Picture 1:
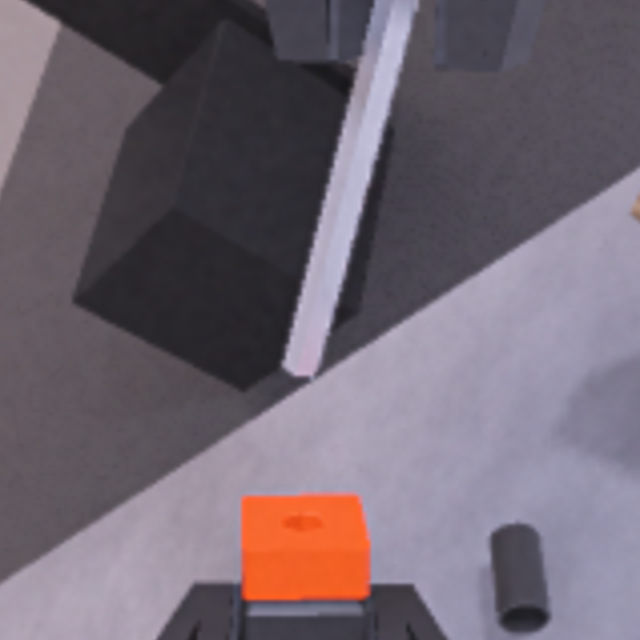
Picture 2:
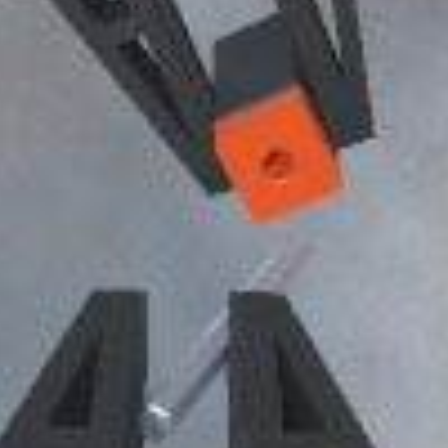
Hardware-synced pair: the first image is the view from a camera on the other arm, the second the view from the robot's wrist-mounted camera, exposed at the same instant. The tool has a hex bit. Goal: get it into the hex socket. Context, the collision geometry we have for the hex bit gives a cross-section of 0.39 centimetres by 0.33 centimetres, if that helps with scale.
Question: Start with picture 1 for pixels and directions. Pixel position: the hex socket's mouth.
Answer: (303, 521)

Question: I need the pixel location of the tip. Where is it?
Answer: (300, 368)

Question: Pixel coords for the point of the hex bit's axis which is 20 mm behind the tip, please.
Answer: (344, 199)

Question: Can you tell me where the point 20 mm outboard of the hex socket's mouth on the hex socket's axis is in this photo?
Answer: (304, 340)

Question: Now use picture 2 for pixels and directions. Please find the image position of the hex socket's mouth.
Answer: (278, 165)

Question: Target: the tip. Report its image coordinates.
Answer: (298, 247)

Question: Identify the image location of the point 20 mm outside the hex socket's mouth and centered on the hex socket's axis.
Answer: (285, 241)

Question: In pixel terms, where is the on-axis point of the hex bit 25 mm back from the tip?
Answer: (241, 316)

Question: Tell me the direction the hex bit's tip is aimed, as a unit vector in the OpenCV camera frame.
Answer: [0.32, -0.29, 0.90]

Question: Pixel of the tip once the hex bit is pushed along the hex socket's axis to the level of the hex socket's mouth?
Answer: (292, 188)

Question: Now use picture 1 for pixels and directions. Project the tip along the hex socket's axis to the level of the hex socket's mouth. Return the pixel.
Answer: (299, 506)

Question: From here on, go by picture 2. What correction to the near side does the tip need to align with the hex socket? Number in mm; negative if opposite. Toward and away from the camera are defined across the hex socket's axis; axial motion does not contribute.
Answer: 3.5

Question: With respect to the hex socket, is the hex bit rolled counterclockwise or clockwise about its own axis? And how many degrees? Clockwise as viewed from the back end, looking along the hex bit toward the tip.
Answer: Unclear from this view: probably between 32.0° clockwise and 8.0° counterclockwise. I'd look again from closer, or from another side.

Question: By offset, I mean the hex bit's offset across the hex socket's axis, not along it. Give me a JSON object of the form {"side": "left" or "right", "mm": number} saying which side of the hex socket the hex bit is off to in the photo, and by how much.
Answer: {"side": "right", "mm": 1.5}

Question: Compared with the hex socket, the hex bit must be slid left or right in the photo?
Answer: Left

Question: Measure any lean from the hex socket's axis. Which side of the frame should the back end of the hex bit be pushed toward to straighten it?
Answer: Right

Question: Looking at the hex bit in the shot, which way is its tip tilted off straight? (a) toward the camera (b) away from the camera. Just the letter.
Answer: b

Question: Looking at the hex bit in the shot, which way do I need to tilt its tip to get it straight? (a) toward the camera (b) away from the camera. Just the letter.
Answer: a
